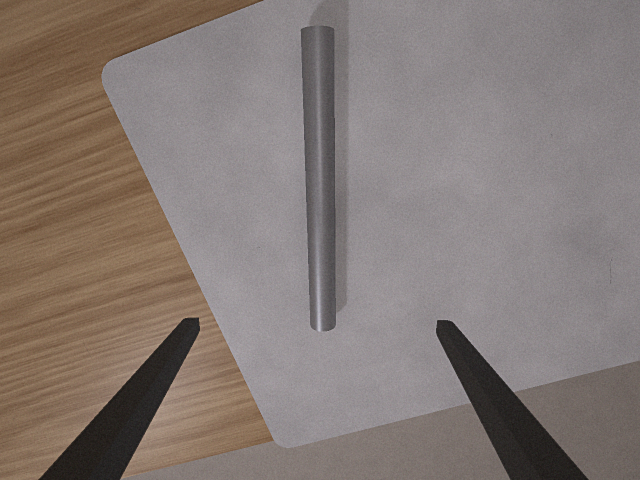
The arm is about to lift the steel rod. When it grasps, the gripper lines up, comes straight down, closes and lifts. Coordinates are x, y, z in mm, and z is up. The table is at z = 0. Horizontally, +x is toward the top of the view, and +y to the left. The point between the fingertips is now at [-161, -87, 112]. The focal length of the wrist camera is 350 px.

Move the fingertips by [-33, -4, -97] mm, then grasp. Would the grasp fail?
Yes

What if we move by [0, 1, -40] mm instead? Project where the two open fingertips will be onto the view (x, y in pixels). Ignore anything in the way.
[228, 270] and [403, 272]

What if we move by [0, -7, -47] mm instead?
[252, 264] and [419, 266]
